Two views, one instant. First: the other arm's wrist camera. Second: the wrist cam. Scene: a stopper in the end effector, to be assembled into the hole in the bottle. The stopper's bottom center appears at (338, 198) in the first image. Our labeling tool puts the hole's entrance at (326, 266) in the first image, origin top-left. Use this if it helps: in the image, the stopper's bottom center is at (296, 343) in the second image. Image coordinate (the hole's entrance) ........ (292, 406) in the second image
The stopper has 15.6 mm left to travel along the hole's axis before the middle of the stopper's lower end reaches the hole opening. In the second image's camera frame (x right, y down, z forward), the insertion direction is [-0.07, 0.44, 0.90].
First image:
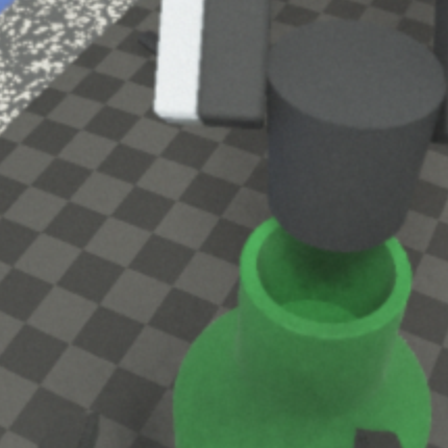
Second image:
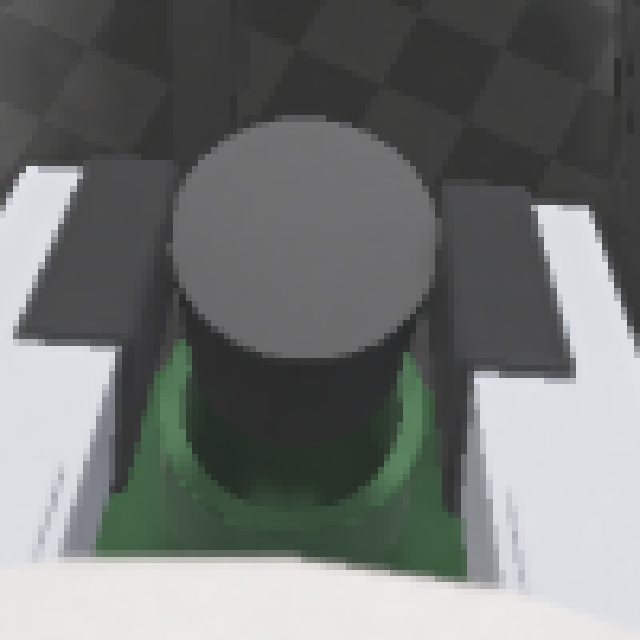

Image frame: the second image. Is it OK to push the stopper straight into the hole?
Yes. It's lined up and straight, so slide it straight in.
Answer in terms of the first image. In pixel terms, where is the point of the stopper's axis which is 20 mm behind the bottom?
(354, 89)
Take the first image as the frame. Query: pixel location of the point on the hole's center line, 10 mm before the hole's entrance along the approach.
(333, 223)
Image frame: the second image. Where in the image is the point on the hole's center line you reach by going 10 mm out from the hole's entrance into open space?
(294, 368)
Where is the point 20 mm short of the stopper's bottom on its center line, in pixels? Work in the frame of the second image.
(303, 252)
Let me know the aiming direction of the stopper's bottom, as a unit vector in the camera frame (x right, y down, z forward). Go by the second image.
[-0.07, 0.44, 0.90]
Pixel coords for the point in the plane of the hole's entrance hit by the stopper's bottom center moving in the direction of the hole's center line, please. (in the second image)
(292, 404)
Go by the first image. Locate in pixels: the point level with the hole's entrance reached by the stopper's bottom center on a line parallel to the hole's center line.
(326, 267)
